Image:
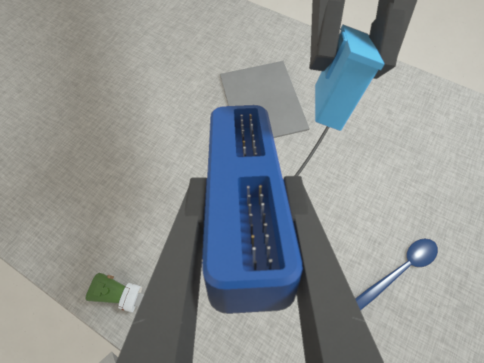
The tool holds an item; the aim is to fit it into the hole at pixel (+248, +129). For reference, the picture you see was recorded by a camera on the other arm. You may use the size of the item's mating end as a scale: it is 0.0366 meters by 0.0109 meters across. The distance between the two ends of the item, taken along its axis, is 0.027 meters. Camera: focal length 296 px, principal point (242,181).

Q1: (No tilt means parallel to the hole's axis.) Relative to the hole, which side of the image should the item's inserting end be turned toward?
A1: Right
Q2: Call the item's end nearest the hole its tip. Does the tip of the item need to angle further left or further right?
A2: Further right
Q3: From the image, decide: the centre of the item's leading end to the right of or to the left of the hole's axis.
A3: Right
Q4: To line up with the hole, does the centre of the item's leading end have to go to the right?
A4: No
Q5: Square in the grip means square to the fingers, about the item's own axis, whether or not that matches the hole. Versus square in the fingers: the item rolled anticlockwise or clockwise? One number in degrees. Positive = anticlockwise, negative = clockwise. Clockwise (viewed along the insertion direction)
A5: -3.3
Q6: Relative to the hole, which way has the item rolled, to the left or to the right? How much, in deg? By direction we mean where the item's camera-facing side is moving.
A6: 14.0° left
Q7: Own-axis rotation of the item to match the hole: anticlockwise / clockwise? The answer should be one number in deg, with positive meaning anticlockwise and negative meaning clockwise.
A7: 14.0
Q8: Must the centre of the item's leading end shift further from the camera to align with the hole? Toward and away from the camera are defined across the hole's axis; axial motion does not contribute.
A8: No
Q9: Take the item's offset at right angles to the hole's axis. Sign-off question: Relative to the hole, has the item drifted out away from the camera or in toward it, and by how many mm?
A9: Out away from the camera, 11.6 mm
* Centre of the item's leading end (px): (326,105)
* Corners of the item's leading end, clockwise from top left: (314,84), (336,92), (341,132), (314,122)
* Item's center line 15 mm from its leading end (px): (344,72)
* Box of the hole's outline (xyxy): [233, 107, 265, 157]
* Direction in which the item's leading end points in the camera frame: [-0.27, 0.70, 0.66]
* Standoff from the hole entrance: 7.1 mm
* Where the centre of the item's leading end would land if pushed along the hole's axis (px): (323,120)
